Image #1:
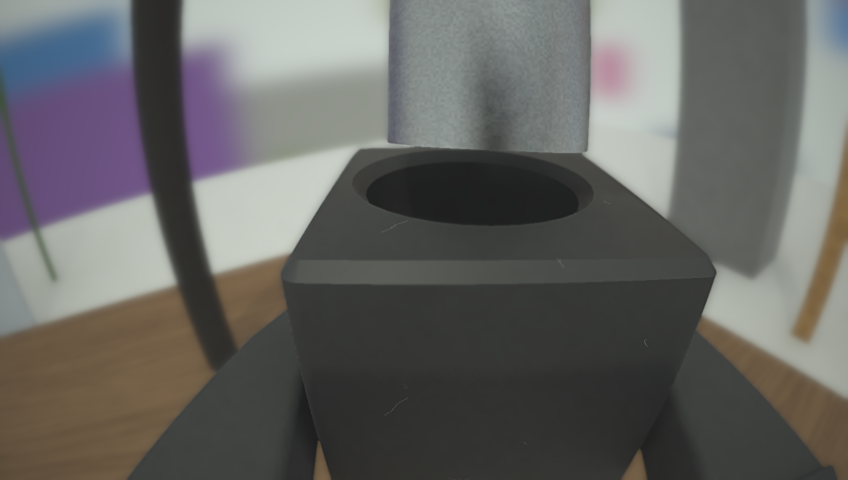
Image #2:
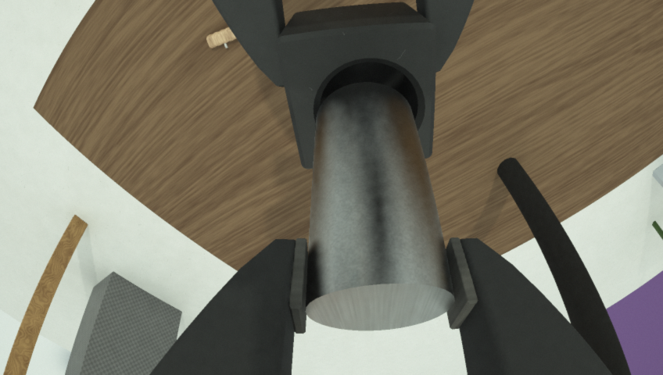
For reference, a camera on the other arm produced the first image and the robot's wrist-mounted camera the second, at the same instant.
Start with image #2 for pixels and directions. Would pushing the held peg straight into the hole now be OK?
Not yet. Tilt the held peg's rear end 10° towards the camera, pivoting on its leading end. Move the held peg 2.3 mm right and 1.3 mm towards the camera. Then slide it straight in.

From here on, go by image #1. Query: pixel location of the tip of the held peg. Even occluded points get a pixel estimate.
[487, 144]

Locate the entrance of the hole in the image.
[473, 177]

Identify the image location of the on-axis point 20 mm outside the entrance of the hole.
[477, 44]

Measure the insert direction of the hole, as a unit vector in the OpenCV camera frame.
[0.00, 0.90, 0.43]

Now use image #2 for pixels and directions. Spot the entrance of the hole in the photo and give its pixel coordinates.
[370, 111]

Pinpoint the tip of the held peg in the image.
[364, 123]

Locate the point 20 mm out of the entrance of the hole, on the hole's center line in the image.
[376, 144]

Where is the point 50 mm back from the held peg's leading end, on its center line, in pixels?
[377, 270]

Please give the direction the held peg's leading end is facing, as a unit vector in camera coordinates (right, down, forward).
[0.01, -0.77, 0.64]

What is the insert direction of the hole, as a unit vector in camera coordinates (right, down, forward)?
[0.01, -0.65, 0.76]

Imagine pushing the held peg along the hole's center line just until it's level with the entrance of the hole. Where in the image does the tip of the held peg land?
[363, 116]

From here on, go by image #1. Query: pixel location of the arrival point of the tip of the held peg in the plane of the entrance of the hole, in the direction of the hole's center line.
[486, 174]
